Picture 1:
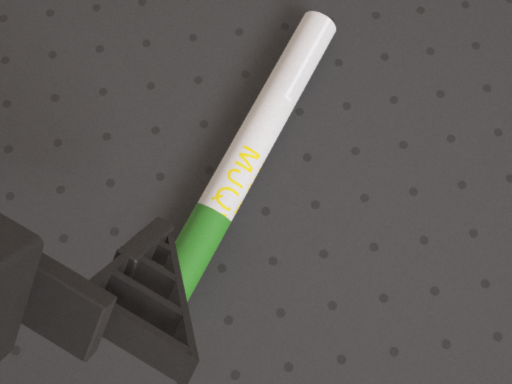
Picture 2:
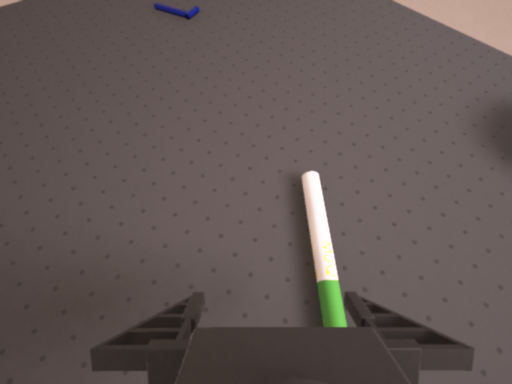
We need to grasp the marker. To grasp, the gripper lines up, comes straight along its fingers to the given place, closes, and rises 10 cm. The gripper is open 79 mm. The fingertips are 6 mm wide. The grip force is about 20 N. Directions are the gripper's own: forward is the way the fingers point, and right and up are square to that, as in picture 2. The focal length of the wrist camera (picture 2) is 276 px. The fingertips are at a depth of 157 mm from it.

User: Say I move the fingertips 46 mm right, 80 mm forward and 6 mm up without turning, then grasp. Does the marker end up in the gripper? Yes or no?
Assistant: Yes
